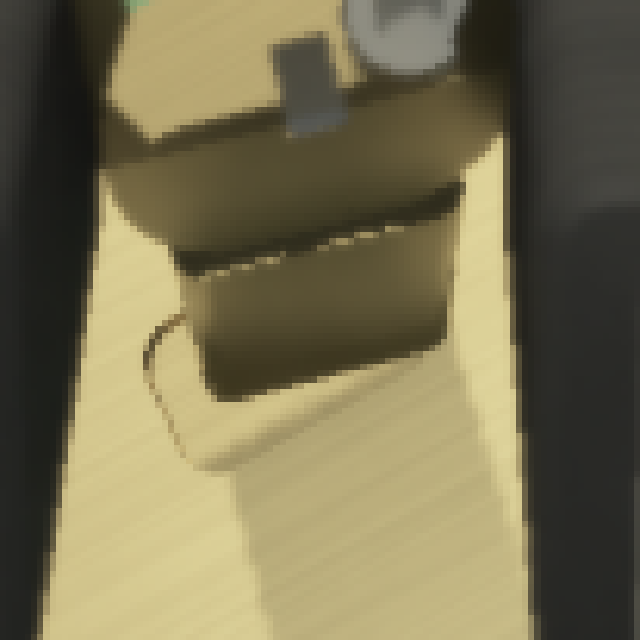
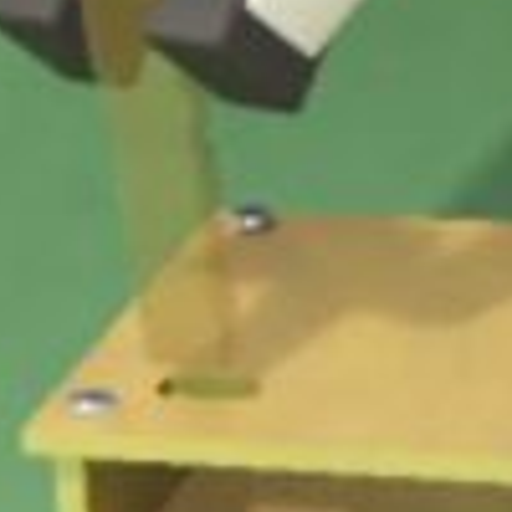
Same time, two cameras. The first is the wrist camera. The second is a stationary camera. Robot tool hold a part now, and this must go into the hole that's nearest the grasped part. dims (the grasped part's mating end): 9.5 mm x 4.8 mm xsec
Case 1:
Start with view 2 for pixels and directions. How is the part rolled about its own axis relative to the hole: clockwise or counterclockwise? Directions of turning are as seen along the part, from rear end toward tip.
Clockwise
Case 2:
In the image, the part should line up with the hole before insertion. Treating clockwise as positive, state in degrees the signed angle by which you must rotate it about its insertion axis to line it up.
-13°
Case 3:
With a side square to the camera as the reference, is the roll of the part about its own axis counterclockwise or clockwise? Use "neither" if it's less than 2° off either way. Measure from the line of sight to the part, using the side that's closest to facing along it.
Clockwise
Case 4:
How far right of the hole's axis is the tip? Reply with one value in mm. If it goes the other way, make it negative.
-1.5
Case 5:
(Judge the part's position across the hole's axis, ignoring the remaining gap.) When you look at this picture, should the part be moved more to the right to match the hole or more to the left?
right
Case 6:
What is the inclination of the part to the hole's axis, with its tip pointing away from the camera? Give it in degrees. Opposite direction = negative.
1
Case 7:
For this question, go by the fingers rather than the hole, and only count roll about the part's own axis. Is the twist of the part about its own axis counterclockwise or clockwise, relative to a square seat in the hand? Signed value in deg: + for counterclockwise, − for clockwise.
14
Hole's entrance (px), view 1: [288, 345]
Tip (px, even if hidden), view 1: [318, 314]
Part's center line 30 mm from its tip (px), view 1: [303, 114]
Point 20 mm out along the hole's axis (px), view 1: [240, 276]
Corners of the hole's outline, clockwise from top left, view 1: [128, 340], [377, 205], [449, 350], [197, 489]
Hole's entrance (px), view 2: [210, 388]
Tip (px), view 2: [194, 359]
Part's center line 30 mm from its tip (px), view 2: [154, 77]
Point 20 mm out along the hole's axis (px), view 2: [202, 200]
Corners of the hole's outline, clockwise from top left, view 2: [168, 375], [269, 380], [253, 401], [150, 395]
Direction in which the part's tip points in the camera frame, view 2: [0.15, 0.90, 0.40]
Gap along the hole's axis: 3.1 mm
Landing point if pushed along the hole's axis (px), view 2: [195, 387]
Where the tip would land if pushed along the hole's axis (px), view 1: [323, 324]
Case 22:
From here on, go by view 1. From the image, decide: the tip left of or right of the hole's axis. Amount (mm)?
Right, 1.4 mm
